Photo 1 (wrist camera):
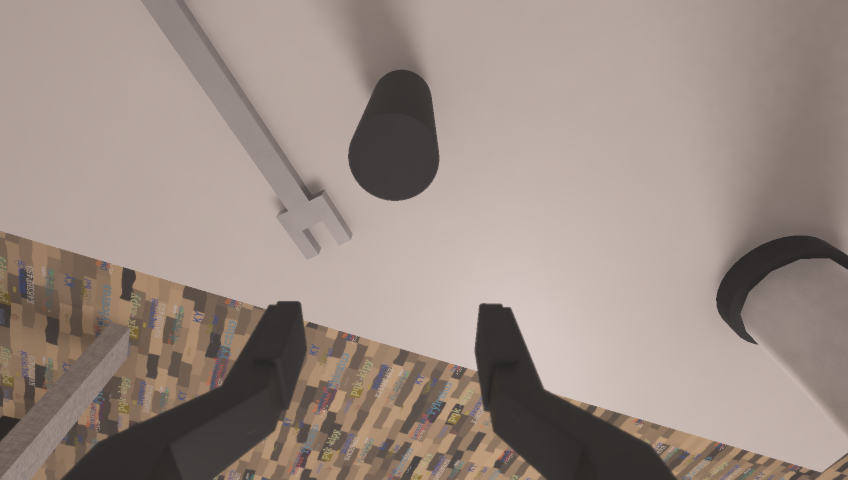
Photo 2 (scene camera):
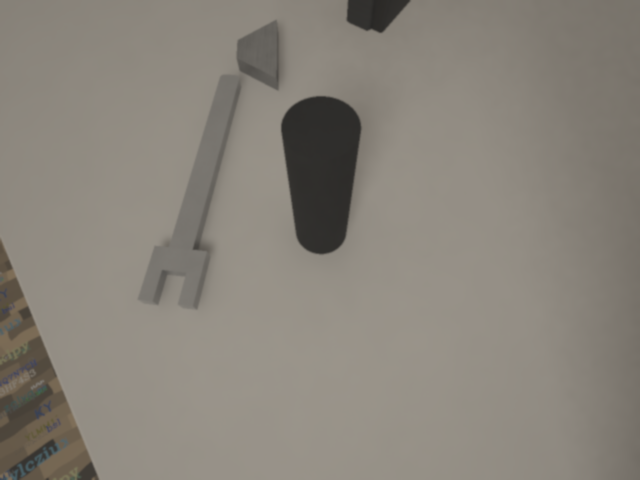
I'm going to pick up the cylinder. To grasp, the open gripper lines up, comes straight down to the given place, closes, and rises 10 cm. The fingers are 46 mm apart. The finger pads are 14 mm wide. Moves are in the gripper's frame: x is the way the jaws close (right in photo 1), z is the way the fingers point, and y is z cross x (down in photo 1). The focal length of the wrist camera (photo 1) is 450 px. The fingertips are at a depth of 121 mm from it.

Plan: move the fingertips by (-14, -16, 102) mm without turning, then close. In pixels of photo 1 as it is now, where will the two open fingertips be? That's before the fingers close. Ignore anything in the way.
(319, 148) and (421, 150)

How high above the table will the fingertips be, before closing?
88 mm

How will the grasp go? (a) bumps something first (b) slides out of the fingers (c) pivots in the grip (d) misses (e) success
a

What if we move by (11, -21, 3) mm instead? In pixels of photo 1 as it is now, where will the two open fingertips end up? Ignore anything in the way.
(342, 250) and (524, 253)

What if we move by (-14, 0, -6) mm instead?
(245, 341) and (426, 343)

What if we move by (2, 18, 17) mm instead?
(329, 335) and (472, 336)
